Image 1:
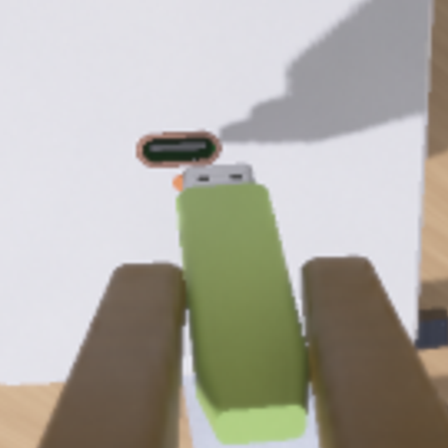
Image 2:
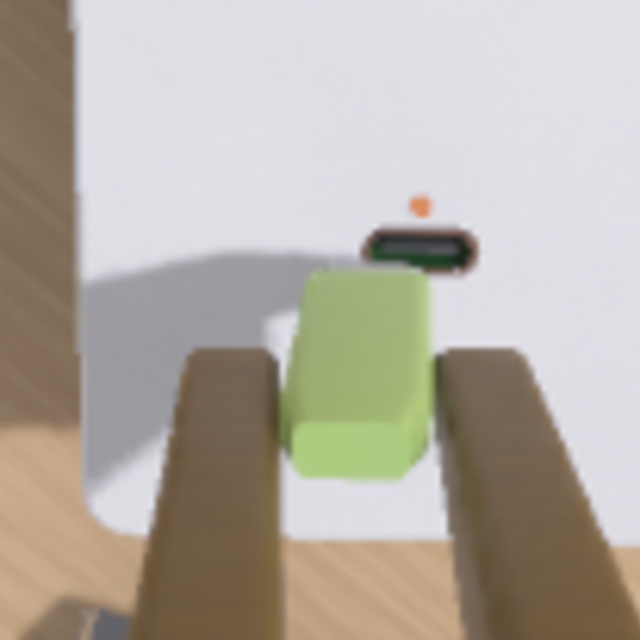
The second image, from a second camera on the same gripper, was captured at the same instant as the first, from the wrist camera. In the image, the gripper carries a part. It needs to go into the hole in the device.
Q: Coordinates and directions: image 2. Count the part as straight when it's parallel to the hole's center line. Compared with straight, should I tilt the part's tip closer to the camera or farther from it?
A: Closer to the camera.
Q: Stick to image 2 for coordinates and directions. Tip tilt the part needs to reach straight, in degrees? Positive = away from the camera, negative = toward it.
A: -6°
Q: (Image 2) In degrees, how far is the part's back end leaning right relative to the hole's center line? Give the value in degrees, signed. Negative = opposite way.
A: -2
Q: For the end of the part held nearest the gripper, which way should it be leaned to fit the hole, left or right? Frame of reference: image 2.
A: right
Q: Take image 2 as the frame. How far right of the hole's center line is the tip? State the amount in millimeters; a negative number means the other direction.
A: -4
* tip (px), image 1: [217, 173]
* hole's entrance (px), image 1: [178, 149]
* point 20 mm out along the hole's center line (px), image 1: [180, 221]
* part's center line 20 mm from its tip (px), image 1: [234, 268]
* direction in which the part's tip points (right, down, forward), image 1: [-0.11, -0.54, 0.83]
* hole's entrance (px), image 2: [420, 252]
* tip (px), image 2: [371, 278]
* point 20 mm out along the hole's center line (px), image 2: [429, 337]
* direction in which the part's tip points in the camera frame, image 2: [0.08, -0.15, 0.99]
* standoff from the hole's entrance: 7 mm
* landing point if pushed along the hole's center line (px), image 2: [370, 249]
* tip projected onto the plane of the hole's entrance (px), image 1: [215, 149]
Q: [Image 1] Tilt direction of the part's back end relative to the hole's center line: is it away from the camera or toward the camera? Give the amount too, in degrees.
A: away, 5°
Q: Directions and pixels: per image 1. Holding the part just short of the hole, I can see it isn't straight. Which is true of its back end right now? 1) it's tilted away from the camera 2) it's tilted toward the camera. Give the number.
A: 1
